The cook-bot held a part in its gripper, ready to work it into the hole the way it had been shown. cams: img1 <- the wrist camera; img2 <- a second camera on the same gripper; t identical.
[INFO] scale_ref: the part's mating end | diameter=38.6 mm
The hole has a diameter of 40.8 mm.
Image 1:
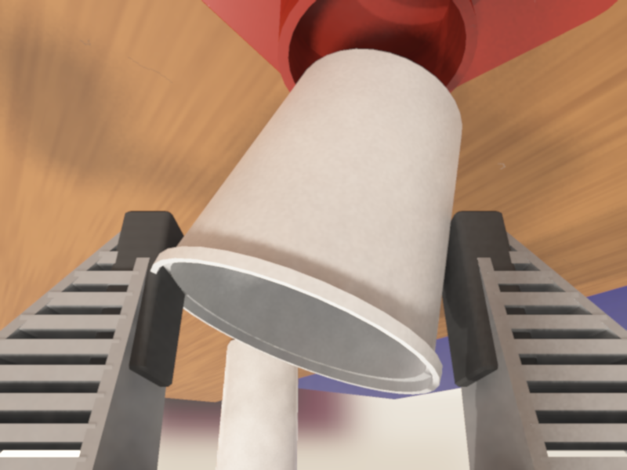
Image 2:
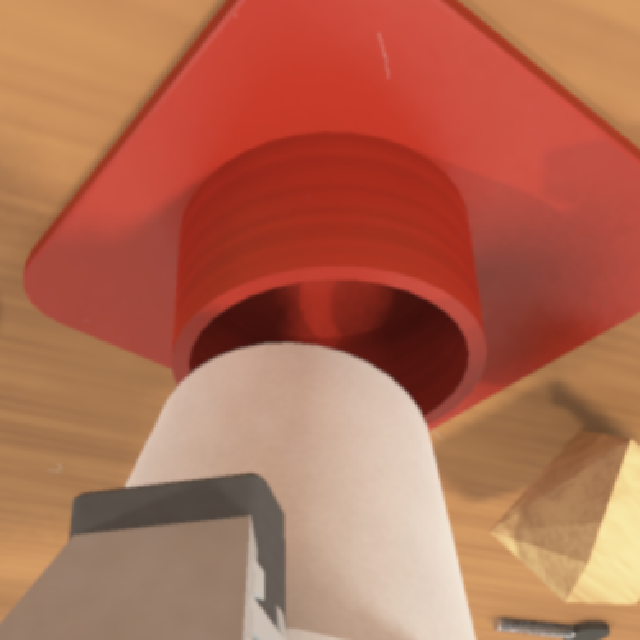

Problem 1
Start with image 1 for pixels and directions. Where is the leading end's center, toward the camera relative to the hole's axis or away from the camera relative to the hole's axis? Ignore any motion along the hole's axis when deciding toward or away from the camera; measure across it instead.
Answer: Away

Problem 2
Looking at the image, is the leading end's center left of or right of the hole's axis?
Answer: Left

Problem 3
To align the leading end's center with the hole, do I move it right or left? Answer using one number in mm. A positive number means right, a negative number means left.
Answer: +1.4

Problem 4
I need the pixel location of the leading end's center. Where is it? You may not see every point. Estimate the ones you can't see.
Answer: (374, 122)

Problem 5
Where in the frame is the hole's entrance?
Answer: (375, 60)

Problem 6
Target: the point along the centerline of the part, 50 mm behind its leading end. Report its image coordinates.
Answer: (294, 321)

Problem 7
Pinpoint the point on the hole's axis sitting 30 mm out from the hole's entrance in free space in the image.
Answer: (385, 162)

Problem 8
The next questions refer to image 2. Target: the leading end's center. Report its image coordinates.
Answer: (292, 458)

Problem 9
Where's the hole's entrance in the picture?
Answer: (327, 370)

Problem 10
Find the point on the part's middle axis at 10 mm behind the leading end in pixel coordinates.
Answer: (286, 507)

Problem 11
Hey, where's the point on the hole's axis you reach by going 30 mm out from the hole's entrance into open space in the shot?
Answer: (334, 559)

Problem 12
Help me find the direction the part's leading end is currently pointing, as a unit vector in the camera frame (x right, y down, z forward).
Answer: [0.10, -0.66, 0.74]

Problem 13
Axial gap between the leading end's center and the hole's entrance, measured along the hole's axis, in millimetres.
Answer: 14.2 mm

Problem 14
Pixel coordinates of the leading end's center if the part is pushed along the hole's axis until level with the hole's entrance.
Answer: (291, 374)

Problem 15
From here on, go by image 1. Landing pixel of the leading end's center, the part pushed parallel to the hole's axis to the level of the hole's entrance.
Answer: (371, 78)
